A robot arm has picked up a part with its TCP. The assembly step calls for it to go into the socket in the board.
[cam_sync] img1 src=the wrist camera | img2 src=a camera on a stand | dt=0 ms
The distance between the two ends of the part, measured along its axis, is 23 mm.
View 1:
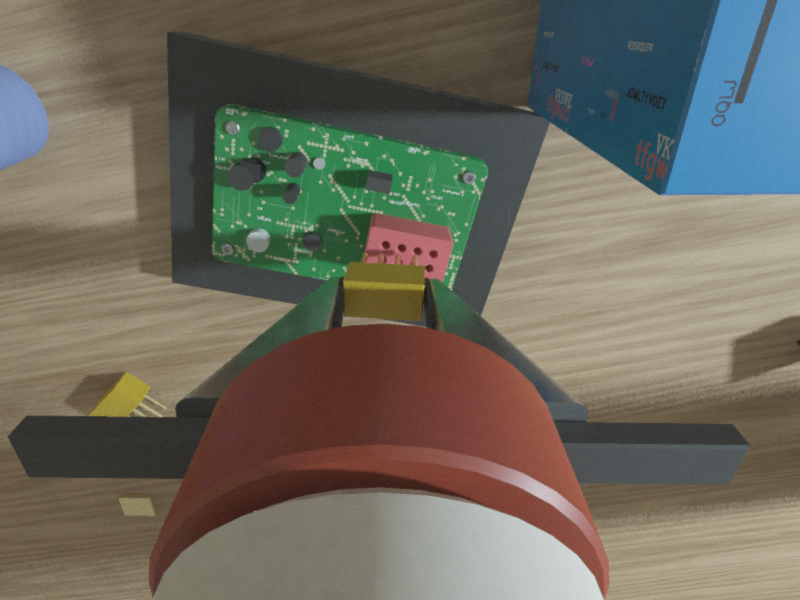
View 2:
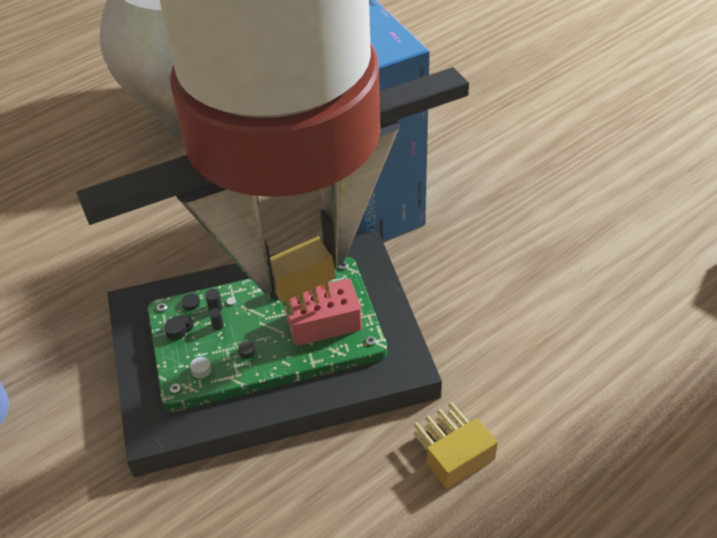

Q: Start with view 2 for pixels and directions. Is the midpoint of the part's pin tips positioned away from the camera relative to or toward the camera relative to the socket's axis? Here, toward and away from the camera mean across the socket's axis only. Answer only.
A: toward
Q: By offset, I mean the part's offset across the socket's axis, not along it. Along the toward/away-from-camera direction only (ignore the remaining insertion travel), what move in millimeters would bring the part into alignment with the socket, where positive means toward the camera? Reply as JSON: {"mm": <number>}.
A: {"mm": -2.4}
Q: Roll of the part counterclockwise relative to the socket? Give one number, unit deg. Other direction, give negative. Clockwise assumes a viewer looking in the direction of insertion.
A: 11
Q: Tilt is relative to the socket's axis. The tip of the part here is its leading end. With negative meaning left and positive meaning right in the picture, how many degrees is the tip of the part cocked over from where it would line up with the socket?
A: 4°
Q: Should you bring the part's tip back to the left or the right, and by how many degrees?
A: The left, 4°
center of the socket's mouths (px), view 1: (407, 257)
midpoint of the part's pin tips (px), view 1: (389, 264)
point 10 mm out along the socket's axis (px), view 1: (408, 271)
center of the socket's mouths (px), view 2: (321, 301)
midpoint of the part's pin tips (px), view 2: (307, 300)
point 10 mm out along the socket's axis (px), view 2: (319, 283)
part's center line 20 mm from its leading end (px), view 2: (298, 264)
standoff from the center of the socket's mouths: 4.1 mm
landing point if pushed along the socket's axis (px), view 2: (308, 307)
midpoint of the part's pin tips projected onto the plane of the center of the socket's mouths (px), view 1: (389, 258)
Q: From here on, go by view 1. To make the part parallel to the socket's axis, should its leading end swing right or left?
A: left
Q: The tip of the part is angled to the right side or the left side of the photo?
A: It is angled to the right side.
